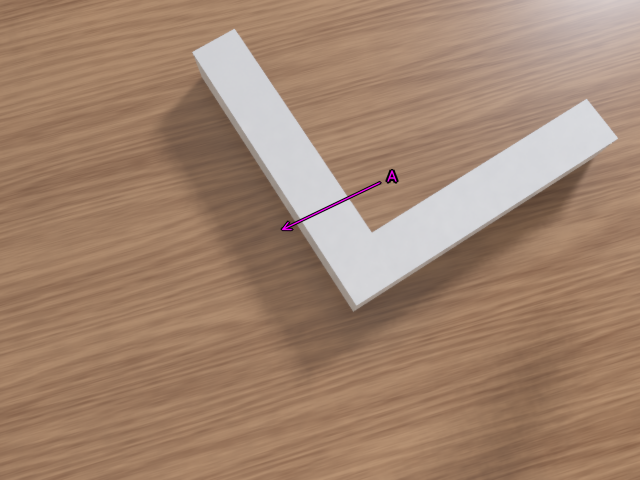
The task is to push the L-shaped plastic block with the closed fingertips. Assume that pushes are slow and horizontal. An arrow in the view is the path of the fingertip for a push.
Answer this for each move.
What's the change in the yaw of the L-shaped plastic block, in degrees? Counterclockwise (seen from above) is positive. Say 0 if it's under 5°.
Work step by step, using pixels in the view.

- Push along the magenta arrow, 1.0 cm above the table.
Center of mass: (382, 179)
Path: (379, 182) to (282, 229)
Looking along the push, its line passes 0.1 cm left of the center of mass.
That leaves almost no lever to turn it.
Answer: 0
